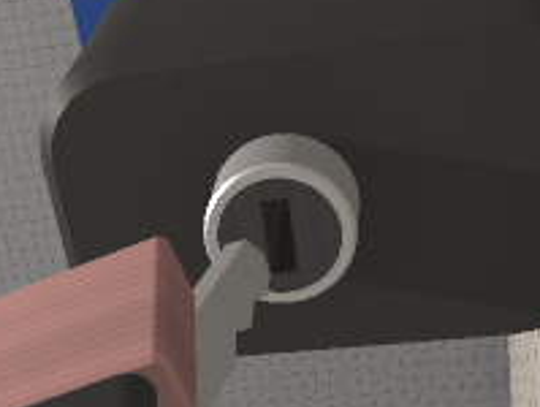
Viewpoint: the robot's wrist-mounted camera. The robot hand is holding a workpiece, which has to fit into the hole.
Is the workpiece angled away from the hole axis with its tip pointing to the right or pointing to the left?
Right
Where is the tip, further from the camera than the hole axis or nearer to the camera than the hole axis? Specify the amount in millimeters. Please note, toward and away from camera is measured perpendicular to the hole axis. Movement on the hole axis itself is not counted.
0 mm
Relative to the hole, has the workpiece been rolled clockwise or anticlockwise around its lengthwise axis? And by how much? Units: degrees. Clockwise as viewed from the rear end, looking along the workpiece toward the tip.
Anticlockwise, 12.3°
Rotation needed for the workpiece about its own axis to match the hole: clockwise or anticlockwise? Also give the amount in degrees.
Clockwise, 12.3°
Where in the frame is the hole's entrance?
(279, 237)
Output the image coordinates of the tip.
(256, 265)
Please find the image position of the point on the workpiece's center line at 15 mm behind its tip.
(215, 328)
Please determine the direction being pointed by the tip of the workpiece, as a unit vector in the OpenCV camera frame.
[0.33, -0.56, 0.76]
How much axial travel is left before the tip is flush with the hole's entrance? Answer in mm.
8 mm
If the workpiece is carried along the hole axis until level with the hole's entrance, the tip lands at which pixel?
(263, 233)
